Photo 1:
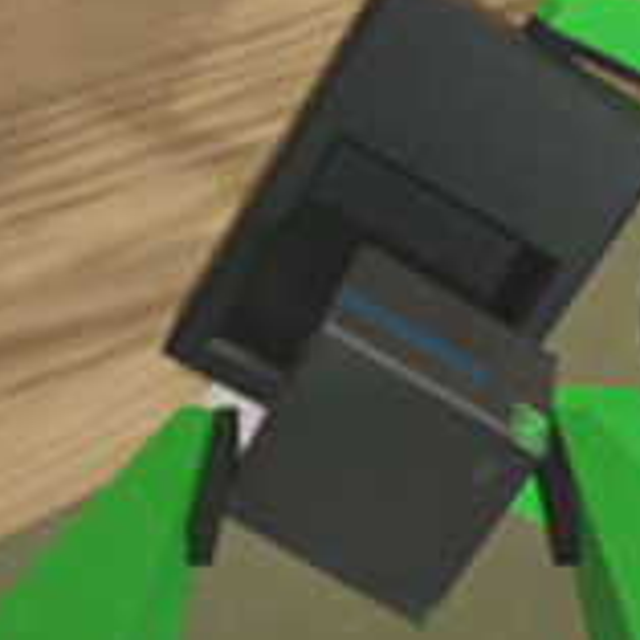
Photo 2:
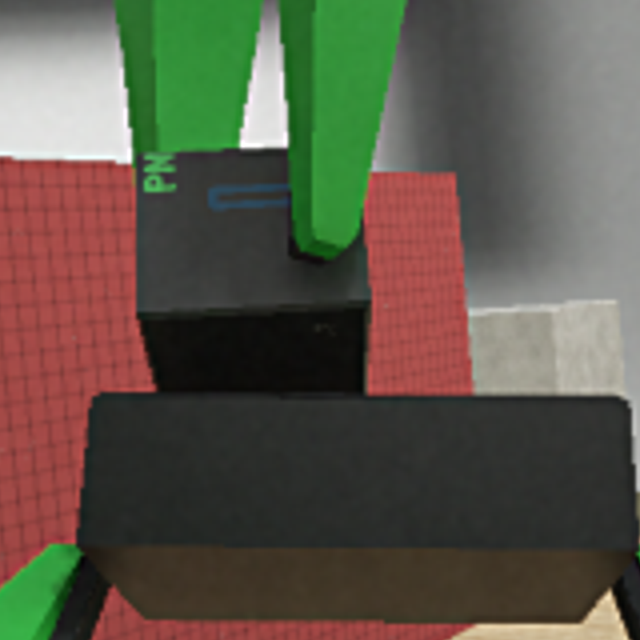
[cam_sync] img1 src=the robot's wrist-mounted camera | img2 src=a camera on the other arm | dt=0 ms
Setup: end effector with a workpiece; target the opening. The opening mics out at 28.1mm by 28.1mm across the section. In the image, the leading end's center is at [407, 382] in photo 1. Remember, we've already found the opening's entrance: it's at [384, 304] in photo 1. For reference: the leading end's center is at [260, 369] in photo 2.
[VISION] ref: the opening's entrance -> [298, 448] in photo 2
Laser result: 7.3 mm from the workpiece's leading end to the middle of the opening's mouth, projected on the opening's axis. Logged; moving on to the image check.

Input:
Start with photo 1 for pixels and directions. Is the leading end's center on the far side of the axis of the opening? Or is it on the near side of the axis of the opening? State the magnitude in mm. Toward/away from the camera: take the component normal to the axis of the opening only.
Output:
far side, 6.5 mm
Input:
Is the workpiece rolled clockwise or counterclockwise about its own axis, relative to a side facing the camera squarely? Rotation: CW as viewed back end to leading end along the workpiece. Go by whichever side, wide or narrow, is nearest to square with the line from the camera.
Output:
clockwise
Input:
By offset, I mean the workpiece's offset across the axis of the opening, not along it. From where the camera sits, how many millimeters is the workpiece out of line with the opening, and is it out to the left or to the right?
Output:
2.6 mm, to the right
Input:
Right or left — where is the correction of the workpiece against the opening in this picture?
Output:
Left
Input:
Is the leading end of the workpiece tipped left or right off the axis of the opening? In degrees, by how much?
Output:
right, 9 deg
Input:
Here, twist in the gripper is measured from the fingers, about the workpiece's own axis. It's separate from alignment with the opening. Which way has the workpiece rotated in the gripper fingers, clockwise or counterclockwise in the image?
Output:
Clockwise
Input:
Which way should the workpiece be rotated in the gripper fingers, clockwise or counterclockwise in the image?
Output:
Counterclockwise
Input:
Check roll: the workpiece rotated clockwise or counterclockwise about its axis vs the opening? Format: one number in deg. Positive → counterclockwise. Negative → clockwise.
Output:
2
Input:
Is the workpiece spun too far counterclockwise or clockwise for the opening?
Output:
Counterclockwise
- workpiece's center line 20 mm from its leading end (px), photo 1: [378, 473]
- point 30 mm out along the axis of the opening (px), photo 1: [383, 426]
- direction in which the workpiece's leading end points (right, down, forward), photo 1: [0.15, -0.32, 0.94]
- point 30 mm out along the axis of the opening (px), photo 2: [306, 213]
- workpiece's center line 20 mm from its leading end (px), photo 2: [253, 223]
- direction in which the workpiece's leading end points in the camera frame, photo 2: [0.08, 0.86, -0.50]
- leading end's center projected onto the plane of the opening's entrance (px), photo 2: [257, 431]
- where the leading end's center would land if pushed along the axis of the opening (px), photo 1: [406, 355]
